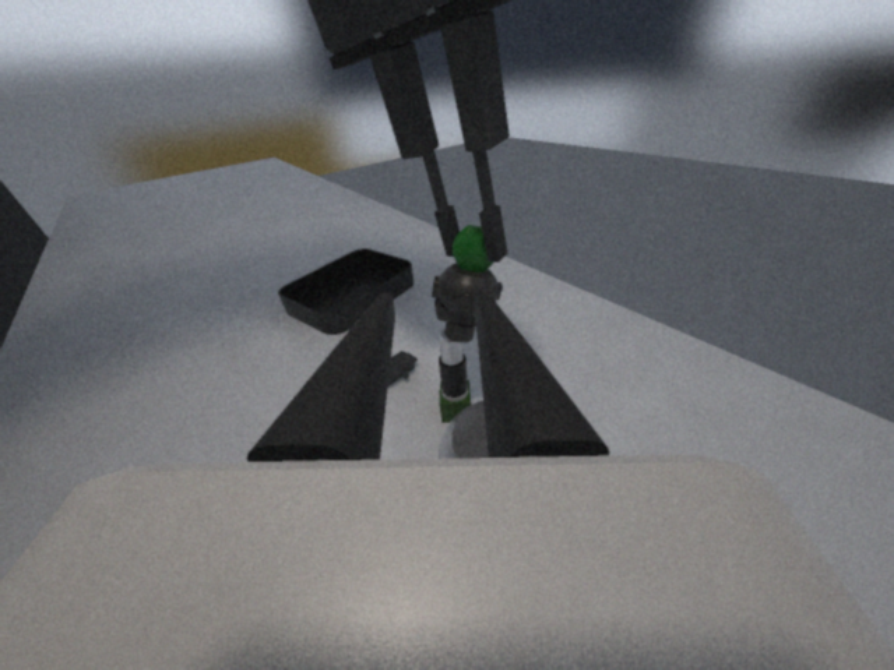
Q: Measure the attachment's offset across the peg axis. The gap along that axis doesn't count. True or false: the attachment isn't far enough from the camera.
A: True
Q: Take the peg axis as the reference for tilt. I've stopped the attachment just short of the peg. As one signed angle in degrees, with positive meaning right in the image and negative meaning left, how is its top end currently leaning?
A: 12.8°
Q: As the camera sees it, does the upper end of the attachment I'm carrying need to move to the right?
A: No
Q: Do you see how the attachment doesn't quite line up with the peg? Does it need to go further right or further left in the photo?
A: It needs to go further left.
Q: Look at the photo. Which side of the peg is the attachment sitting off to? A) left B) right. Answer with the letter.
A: B
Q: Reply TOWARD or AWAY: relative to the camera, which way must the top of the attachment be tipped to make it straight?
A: TOWARD
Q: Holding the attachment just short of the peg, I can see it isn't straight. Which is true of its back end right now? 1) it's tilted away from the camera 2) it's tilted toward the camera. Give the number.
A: 1
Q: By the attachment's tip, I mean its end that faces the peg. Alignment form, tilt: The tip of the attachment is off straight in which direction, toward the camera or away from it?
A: The tip is off straight by 8.5° toward the camera.
